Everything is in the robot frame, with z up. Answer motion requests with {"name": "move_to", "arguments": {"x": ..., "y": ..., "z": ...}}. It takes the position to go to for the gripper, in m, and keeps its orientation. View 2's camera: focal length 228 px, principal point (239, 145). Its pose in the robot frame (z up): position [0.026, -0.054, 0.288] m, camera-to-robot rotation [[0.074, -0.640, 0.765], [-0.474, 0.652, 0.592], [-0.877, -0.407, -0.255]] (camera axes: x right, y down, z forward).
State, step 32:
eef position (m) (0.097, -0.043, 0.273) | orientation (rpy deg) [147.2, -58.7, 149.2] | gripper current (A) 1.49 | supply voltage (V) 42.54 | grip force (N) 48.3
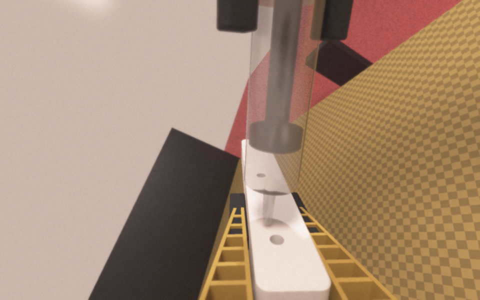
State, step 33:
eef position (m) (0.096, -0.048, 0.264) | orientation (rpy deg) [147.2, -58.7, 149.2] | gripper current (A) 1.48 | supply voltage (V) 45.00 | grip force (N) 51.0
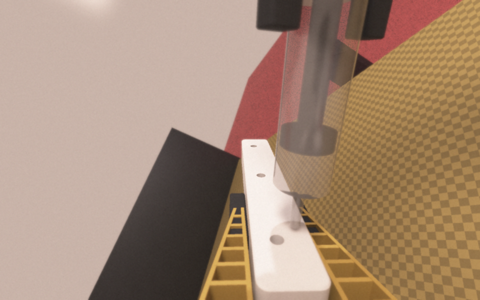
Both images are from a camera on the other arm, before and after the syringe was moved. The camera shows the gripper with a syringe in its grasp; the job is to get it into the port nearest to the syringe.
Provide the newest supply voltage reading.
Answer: 45.00 V

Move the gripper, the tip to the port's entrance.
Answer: {"name": "move_to", "arguments": {"x": 0.090, "y": -0.045, "z": 0.270}}

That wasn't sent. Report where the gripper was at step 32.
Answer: (0.097, -0.043, 0.273)

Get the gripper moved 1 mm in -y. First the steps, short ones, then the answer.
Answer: Now at (0.096, -0.048, 0.264)
Move by (0.000, -0.001, 0.000)
x: 0.096 + 0.000 = 0.096
y: -0.048 - 0.001 = -0.049
z: 0.264 + 0.000 = 0.264
So: {"name": "move_to", "arguments": {"x": 0.096, "y": -0.049, "z": 0.264}}
